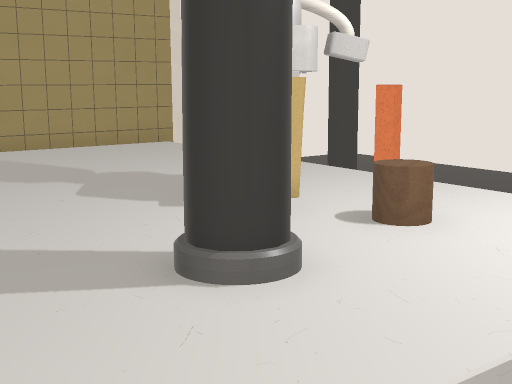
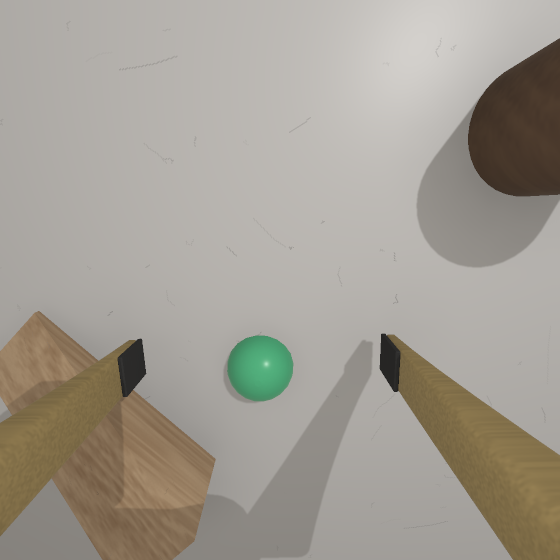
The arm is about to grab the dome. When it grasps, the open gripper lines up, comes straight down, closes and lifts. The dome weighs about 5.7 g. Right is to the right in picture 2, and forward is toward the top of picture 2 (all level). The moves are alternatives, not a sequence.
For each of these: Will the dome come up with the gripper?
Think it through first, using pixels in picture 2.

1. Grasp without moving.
Open fingertips: [144, 356] and [380, 351]
Their height above the table: 1.2 cm
Way in: clear.
The fingers overlap it by 0.4 cm from their tips.
They meet a corner or a slope.
That's too steep for friction to hold.
Answer: No

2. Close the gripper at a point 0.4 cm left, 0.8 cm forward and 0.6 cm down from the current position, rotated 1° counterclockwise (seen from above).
Open fingertips: [140, 337] and [370, 327]
Their height above the table: 0.7 cm
Way in: clear.
The fingers overlap it by 0.5 cm from their tips.
They meet a corner or a slope.
That's too steep for friction to hold.
Answer: No
